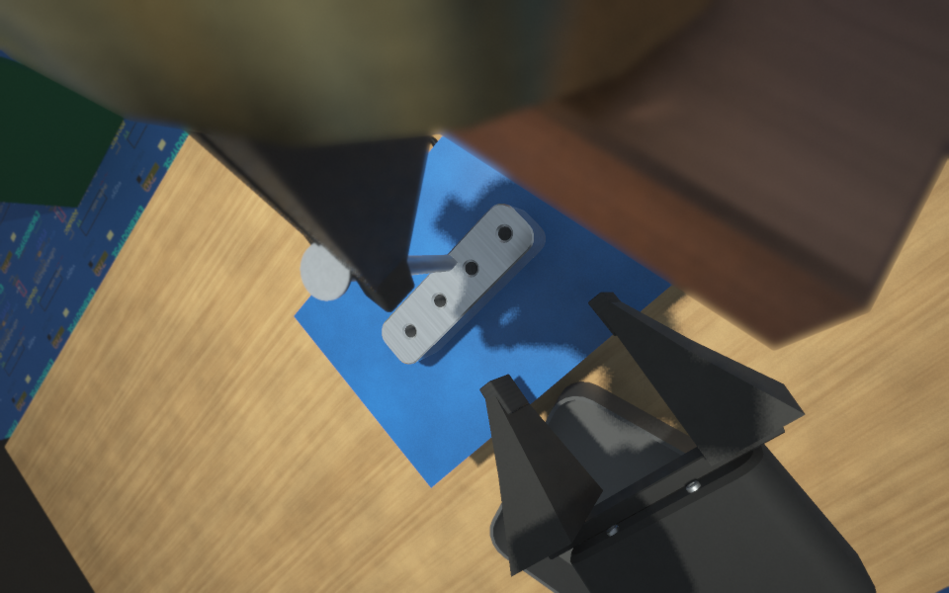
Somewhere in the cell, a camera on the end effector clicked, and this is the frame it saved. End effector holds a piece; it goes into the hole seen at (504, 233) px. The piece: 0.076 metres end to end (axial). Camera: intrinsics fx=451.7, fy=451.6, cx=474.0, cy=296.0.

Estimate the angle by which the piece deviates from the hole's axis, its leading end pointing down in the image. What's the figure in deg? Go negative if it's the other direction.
0

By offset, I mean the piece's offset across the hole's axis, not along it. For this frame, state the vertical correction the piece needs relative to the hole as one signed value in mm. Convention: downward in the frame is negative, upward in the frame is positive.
+12.2 mm

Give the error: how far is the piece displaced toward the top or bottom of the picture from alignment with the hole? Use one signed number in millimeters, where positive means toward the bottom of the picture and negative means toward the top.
+12.2 mm

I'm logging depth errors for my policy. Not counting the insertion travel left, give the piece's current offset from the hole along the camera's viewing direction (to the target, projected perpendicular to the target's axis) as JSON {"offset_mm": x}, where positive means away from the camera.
{"offset_mm": 6.5}
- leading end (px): (456, 262)
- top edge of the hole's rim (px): (504, 226)
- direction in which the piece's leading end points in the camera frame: [0.34, -0.10, 0.93]
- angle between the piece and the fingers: 33°
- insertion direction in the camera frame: [0.34, -0.10, 0.93]
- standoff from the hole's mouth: 40.0 mm
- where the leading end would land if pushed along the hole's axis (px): (489, 260)
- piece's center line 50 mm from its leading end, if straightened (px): (386, 267)
